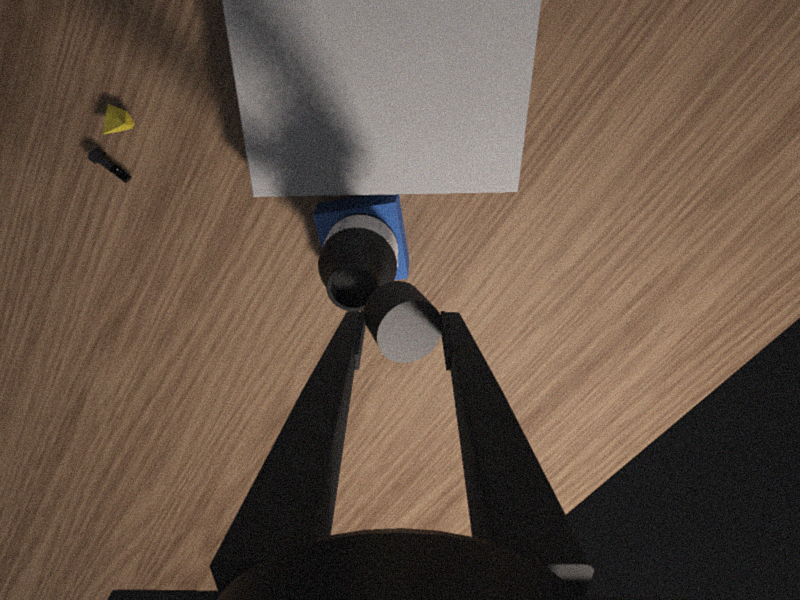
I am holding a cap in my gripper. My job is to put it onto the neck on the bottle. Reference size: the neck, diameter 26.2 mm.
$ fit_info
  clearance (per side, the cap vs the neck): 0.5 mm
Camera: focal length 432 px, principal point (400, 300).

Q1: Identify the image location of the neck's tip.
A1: (352, 289)

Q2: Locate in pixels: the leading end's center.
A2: (393, 310)

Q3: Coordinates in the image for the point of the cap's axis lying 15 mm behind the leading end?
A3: (404, 324)

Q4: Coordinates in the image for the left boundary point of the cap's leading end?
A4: (363, 310)

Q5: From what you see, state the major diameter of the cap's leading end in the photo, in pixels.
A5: 63 px

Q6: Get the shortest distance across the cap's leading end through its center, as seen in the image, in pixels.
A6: 54 px

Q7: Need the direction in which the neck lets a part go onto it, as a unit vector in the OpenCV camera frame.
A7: [0.01, -0.47, 0.88]

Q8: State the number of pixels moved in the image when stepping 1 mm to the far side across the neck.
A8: 1.8

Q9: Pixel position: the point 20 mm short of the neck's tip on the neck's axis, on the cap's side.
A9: (347, 309)

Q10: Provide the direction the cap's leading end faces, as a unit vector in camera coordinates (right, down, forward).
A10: [-0.33, -0.40, 0.86]

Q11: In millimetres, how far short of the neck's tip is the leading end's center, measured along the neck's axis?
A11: 13.8 mm

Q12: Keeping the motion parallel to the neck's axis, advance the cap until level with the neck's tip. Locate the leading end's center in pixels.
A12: (394, 296)

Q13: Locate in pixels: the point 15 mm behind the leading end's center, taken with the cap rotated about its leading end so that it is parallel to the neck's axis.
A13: (393, 327)

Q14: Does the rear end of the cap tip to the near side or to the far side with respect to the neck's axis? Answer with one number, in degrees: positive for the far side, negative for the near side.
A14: -6

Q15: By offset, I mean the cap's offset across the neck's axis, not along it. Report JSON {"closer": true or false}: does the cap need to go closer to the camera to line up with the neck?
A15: {"closer": true}

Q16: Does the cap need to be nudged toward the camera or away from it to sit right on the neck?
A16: Toward it

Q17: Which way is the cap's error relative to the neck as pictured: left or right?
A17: Right

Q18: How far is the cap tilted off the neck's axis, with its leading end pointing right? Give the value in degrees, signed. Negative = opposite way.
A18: -19

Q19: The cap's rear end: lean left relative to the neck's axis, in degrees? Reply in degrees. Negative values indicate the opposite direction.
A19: -19
